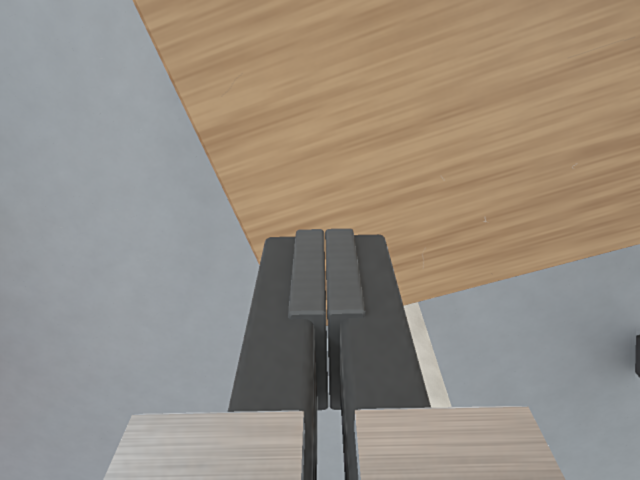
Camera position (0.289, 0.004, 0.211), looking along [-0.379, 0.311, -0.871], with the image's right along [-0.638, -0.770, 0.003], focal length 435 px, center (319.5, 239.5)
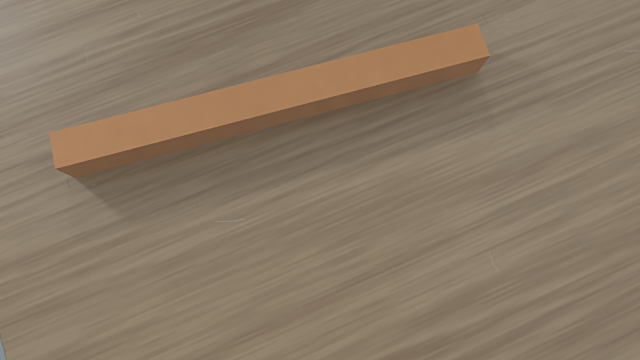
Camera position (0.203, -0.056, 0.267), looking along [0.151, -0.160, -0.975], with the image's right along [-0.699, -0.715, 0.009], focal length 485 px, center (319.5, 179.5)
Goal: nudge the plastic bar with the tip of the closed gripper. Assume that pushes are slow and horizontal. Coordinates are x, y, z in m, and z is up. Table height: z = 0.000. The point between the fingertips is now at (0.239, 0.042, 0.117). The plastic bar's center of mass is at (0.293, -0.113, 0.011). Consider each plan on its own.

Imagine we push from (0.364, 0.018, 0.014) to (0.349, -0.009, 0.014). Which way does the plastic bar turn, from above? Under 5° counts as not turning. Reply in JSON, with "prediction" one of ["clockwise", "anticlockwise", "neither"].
{"prediction": "neither"}

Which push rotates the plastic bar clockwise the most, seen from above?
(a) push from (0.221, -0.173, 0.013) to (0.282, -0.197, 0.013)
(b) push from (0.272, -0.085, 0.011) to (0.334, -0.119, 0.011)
(b)
